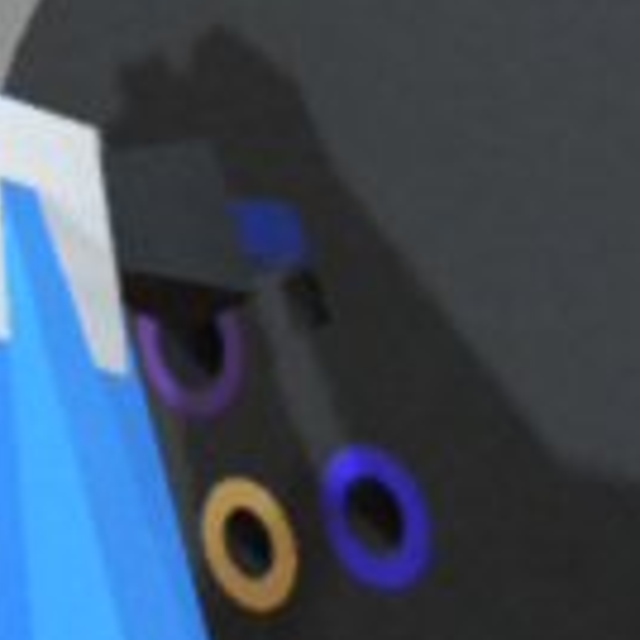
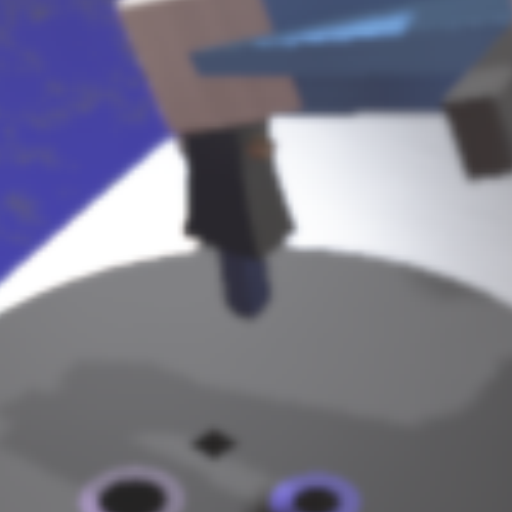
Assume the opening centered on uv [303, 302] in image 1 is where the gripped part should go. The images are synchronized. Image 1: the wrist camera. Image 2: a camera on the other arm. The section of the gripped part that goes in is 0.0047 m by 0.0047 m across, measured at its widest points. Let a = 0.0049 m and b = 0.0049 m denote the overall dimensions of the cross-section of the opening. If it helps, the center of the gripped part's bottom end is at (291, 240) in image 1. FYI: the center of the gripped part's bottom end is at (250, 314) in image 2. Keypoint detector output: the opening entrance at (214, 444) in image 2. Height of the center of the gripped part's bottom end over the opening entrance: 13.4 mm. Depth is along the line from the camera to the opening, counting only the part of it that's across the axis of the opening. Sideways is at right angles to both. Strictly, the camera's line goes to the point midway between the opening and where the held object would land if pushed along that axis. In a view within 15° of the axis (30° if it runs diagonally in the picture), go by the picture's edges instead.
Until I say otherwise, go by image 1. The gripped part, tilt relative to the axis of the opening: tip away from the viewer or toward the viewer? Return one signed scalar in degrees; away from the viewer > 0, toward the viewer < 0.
-1
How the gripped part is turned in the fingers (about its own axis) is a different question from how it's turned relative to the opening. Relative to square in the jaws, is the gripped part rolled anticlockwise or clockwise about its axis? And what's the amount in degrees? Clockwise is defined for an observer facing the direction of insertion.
Unclear from this view: somewhere between 34° clockwise and 4° clockwise. I'd look again from closer, or from another side.
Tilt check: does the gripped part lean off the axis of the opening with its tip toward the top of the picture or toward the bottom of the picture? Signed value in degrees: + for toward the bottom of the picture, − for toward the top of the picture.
+7
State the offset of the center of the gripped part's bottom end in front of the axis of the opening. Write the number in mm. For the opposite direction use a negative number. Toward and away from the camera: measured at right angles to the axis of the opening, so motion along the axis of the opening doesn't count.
+11.4
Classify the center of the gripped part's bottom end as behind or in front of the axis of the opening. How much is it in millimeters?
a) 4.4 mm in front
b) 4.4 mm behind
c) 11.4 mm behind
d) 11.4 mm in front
d
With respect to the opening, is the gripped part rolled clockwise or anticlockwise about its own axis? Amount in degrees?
Unclear from this view: probably between 0° and 30° anticlockwise. I'd look again from closer, or from another side.
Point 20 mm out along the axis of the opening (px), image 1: (160, 324)
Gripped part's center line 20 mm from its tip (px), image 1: (127, 227)
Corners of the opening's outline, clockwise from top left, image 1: (276, 283), (313, 270), (331, 322), (293, 335)
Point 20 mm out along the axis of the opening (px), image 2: (207, 323)
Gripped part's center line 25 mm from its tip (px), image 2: (226, 142)
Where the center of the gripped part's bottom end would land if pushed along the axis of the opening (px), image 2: (253, 393)
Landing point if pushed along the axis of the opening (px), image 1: (385, 229)
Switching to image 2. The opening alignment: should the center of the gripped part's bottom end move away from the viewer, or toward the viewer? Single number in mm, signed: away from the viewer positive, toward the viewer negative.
-11.2
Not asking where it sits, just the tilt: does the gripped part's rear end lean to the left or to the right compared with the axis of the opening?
Left
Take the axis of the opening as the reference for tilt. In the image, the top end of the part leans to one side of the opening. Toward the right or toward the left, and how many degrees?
Toward the left, 5°
